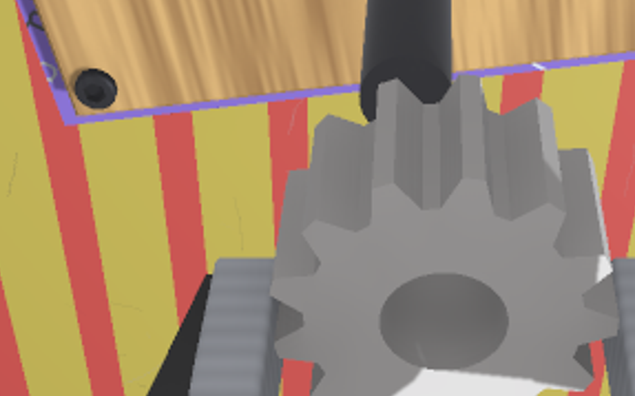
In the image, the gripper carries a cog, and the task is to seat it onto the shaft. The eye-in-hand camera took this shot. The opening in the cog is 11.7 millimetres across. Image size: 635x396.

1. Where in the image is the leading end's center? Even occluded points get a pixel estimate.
(442, 213)
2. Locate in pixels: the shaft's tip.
(406, 98)
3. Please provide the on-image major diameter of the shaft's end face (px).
94
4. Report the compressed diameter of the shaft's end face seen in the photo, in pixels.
82
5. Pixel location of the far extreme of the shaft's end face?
(406, 139)
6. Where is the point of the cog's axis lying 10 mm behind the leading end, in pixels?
(443, 276)
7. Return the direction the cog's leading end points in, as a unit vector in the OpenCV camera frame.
[0.00, -0.68, 0.73]
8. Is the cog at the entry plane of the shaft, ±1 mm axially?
no
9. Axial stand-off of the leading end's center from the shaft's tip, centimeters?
2.2 cm
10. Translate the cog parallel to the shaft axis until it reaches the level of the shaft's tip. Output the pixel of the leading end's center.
(441, 100)
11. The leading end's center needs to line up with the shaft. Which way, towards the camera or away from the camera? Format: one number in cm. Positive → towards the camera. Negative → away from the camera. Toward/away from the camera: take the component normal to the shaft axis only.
0.0
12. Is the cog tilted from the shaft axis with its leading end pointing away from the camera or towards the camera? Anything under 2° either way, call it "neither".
neither
